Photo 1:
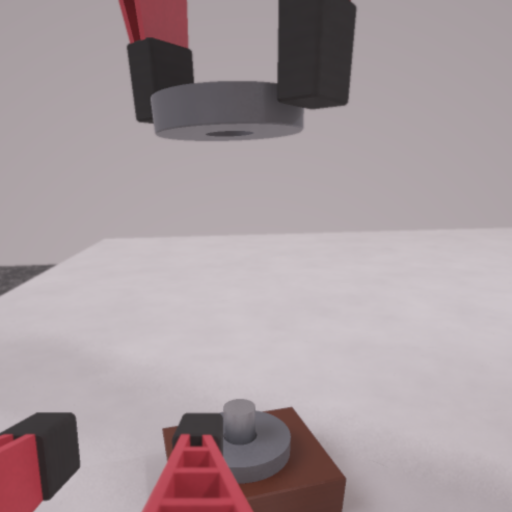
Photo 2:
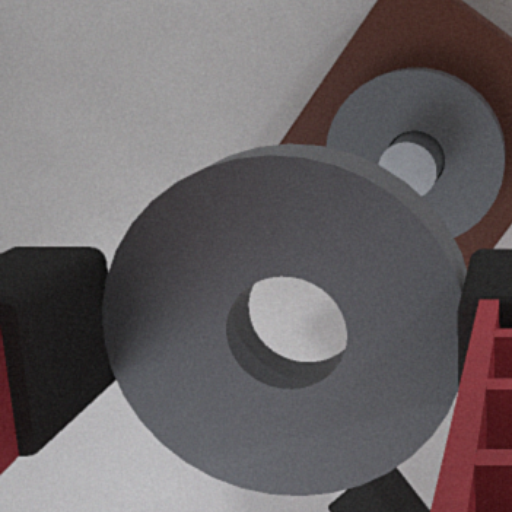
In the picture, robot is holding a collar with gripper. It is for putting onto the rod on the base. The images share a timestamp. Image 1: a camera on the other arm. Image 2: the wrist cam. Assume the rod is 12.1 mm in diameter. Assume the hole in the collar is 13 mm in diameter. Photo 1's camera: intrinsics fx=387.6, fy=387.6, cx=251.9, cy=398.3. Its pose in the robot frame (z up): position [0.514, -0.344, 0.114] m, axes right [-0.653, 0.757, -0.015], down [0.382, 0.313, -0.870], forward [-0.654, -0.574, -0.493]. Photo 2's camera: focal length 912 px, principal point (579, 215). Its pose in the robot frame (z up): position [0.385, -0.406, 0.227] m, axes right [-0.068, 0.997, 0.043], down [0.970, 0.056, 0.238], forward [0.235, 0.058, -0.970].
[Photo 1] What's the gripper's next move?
It's lined up and straight, so guide it straight on.

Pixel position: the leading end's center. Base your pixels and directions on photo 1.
(229, 133)

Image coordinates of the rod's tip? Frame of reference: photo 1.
(239, 406)

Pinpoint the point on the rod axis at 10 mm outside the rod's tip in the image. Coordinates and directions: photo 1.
(238, 383)

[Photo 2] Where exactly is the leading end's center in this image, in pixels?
(305, 310)

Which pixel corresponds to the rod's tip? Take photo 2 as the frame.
(407, 171)

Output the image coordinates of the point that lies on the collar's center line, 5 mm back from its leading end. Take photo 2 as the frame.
(293, 325)

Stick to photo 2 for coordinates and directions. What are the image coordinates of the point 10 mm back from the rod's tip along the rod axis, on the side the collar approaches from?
(400, 180)

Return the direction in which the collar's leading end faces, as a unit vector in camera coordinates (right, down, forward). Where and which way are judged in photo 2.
[-0.03, -0.24, 0.97]

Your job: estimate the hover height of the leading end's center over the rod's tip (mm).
85.2 mm

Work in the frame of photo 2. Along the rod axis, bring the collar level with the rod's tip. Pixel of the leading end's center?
(407, 170)

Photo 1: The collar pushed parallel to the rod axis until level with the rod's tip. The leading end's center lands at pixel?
(239, 406)
